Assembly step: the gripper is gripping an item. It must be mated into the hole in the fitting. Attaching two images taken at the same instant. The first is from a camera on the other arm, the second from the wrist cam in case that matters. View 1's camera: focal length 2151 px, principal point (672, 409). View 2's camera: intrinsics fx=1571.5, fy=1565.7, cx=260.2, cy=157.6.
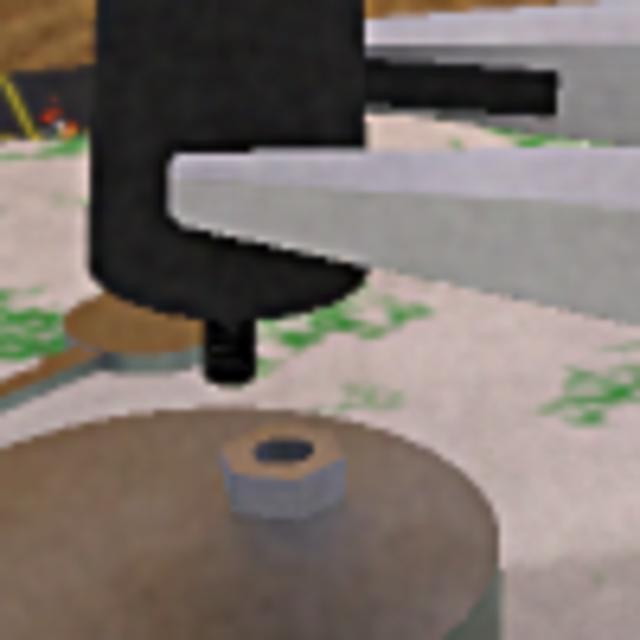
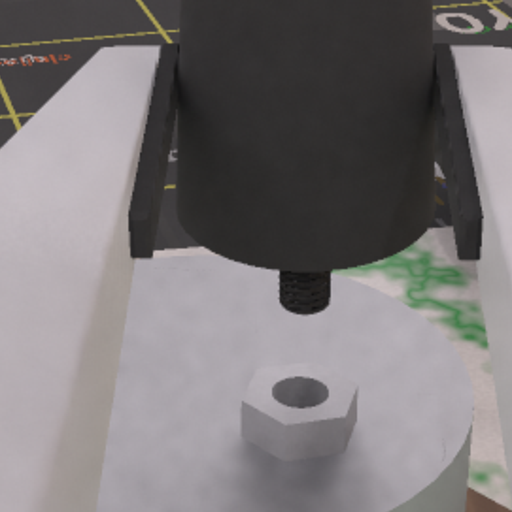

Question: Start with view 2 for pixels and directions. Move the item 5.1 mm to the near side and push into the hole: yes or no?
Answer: No. Tilt the item's upper end 4° to the far side, pivoting on its bottom. Then make that move, and guide it straight in.
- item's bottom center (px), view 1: (229, 375)
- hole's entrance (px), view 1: (282, 451)
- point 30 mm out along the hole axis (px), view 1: (265, 188)
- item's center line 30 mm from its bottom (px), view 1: (230, 106)
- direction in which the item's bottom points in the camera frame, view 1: [-0.10, 0.88, 0.46]
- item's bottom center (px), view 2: (304, 301)
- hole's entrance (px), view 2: (300, 392)
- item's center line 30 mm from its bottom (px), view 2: (305, 63)
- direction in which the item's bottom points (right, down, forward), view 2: [0.01, 0.88, 0.47]
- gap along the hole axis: 9.0 mm
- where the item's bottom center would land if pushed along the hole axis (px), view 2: (302, 368)
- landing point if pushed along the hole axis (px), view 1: (235, 450)
